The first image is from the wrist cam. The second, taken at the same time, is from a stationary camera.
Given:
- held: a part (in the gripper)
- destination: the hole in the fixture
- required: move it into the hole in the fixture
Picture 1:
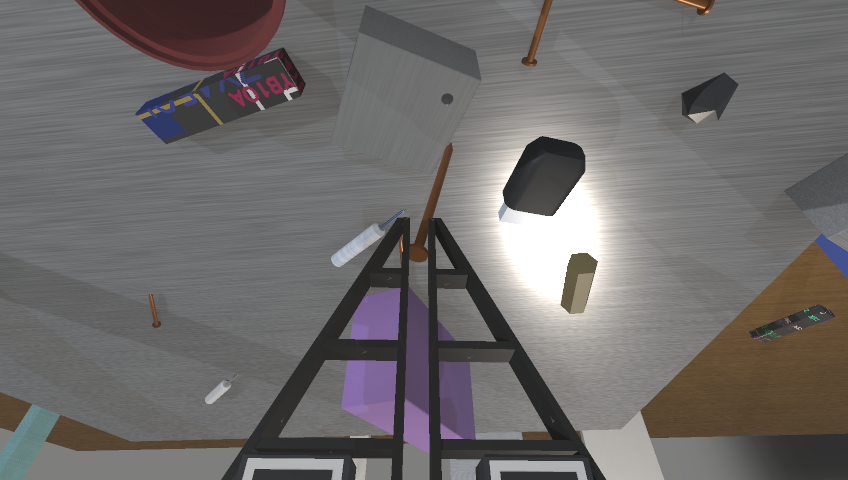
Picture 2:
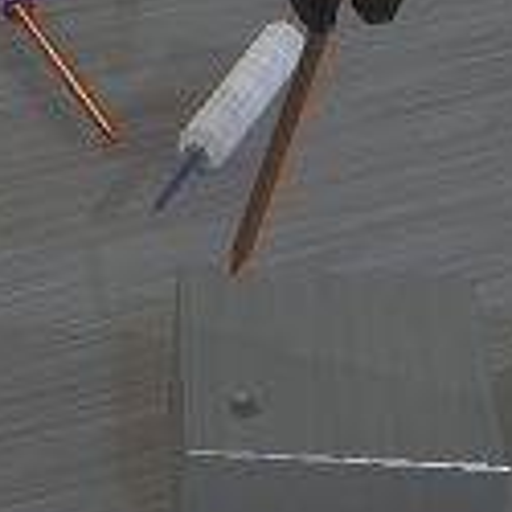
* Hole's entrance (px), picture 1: [447, 99]
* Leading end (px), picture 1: [451, 143]
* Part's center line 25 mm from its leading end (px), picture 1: [436, 190]
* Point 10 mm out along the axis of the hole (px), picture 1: [448, 114]
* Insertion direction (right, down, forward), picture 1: [0.00, -0.75, 0.66]
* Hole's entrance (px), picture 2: [244, 406]
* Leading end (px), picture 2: [231, 276]
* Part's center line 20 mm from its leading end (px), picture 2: [276, 152]
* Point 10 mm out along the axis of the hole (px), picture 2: [250, 347]
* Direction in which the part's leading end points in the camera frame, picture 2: [-0.24, 0.85, 0.47]
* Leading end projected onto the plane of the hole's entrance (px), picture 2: [221, 383]
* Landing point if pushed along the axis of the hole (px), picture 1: [448, 113]
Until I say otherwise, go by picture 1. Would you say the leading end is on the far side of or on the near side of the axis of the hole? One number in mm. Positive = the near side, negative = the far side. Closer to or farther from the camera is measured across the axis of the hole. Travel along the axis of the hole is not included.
-6
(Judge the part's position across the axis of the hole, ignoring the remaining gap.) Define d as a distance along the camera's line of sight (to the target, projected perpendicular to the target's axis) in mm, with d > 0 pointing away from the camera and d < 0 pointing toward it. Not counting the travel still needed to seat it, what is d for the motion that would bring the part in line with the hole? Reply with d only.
-6
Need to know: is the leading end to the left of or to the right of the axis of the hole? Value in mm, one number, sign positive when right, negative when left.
0
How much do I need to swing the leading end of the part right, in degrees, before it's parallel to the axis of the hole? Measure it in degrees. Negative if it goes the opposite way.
-12
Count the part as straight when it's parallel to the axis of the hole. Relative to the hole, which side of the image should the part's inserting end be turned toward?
Left
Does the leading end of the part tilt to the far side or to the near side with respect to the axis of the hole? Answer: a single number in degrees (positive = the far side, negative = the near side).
3
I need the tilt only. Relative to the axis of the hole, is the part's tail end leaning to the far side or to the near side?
Near side
